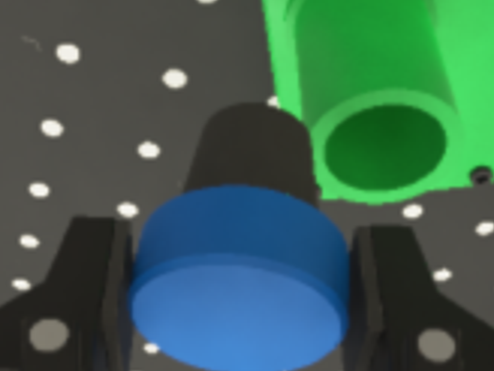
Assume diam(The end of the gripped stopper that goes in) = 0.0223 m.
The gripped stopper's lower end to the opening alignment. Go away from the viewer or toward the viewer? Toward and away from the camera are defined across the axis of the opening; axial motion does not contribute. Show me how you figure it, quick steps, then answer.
Leading end at [256, 143], opening at [385, 150]
Gap along the axis ≈ 3.3 mm
Pushed straight in, it lands at [256, 129]
Its miss has a component of 34.1 px toward the viewer
Scale that way ≈ 3.99 px/mm
Offset = 34.1 / 3.99 = 8.5 mm
So: away

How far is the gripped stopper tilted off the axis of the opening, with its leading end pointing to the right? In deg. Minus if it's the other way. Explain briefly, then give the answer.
Leading end at [256, 143]
30 mm back along its center line: [239, 292]
If it were straight, that would be at [258, 294]
The difference has a component of 18.5 px to the left
At about 6.94 px/mm, that's 18.5 / 6.94 = 2.7 mm
Its back end leans asin(2.7 / 30) = 5° that way, so its leading end points to the right
So: 5

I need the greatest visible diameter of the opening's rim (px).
125

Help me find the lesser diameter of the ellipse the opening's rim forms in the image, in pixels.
86

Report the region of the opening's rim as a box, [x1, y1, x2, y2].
[323, 104, 447, 191]

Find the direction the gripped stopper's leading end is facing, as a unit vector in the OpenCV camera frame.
[0.14, -0.72, 0.68]

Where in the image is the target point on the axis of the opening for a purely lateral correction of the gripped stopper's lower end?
[388, 164]
